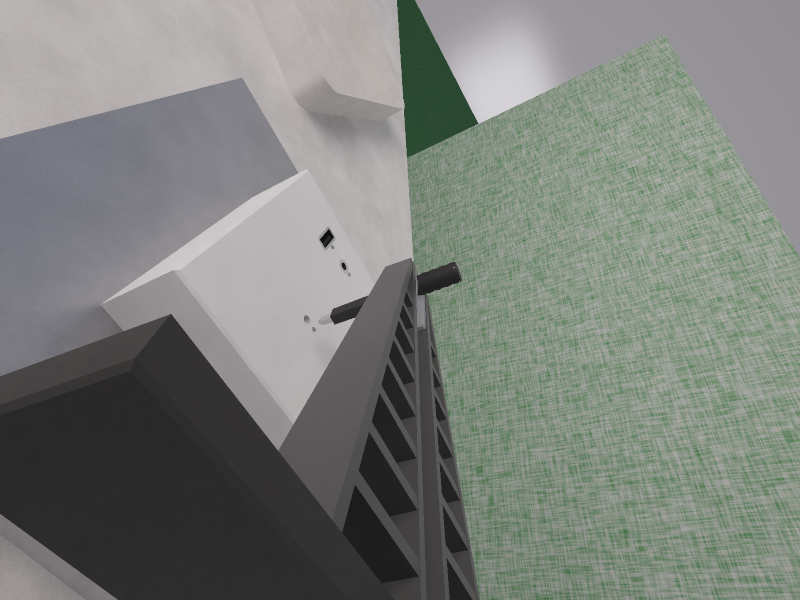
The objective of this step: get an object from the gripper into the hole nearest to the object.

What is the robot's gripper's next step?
Swing the object's rear end 11° nearer to the camera, pivoting on its tip. Move the object 2.2 mm toward the top of the picture and 4.3 mm further from the camera. Then slide it straight in.

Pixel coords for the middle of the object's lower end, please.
(319,321)

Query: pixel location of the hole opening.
(307,320)

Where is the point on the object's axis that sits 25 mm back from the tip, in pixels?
(378,300)

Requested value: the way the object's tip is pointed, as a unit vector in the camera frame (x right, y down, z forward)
[-0.92, 0.33, 0.23]

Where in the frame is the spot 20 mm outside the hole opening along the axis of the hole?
(348,305)

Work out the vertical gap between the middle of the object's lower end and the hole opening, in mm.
8.0

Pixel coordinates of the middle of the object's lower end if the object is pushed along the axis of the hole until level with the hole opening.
(302,327)
